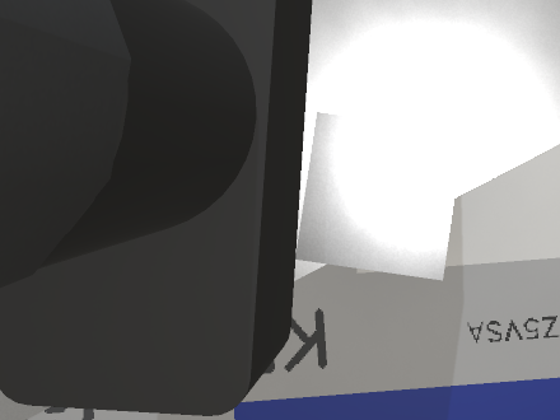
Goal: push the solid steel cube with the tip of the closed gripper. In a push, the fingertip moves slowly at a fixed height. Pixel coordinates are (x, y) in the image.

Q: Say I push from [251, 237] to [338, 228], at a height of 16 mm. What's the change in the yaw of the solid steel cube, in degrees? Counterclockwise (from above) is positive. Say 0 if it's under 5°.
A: 11
